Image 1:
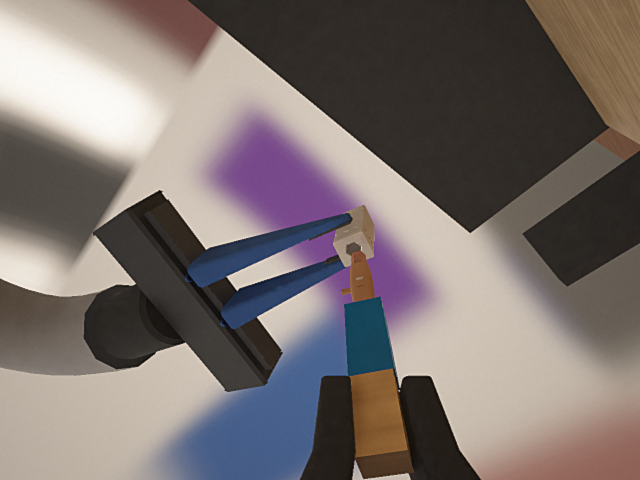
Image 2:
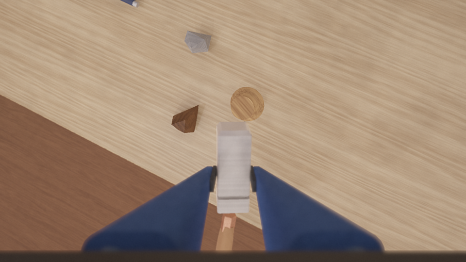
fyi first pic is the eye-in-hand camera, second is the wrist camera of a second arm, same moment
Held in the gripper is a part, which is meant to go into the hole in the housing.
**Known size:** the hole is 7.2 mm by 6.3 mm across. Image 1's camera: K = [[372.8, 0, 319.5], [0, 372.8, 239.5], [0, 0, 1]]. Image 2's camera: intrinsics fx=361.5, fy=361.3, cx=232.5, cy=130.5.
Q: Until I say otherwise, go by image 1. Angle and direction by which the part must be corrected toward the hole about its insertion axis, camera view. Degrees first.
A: 11° counterclockwise
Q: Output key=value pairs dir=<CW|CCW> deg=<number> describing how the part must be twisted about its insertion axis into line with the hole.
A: dir=CCW deg=11
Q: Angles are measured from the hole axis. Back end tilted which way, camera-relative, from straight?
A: Away from the camera.
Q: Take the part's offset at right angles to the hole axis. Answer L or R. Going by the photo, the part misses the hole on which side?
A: R
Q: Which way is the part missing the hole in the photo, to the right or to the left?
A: It's missing it to the right.
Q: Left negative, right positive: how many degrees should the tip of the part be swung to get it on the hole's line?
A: 7°
